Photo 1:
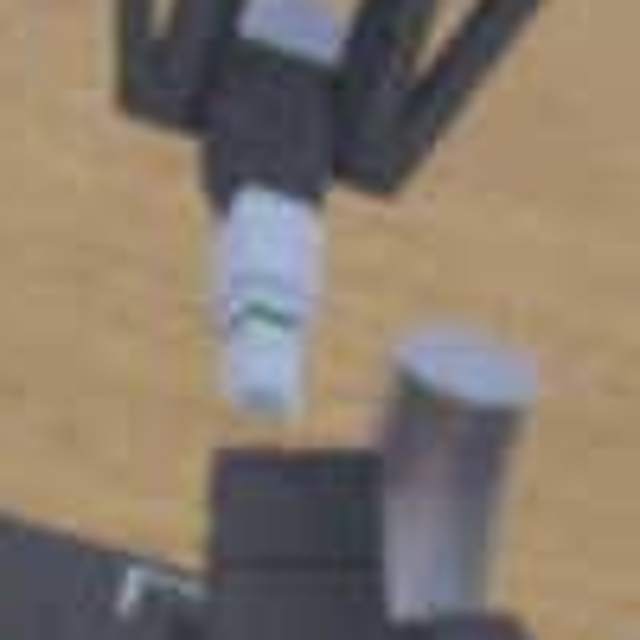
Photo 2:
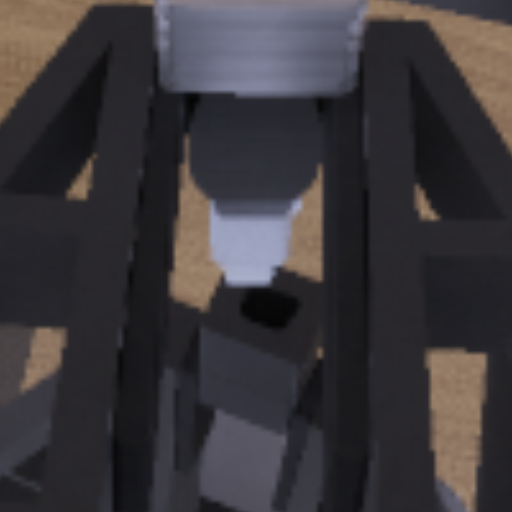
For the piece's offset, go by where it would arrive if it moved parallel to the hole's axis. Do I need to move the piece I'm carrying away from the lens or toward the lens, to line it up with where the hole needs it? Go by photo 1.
I need to move it away from the lens.
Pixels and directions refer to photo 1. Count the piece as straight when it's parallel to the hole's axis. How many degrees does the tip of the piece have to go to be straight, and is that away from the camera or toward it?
5°, toward the camera
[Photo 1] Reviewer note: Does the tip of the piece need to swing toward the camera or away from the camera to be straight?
The tip needs to swing 5° toward the camera.
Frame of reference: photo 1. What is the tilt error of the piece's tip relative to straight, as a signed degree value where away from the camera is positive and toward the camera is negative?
+5°
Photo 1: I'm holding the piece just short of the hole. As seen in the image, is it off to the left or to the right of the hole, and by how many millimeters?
To the left, 2 mm
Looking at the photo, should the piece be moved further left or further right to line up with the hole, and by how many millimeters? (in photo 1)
Further right, 2 mm
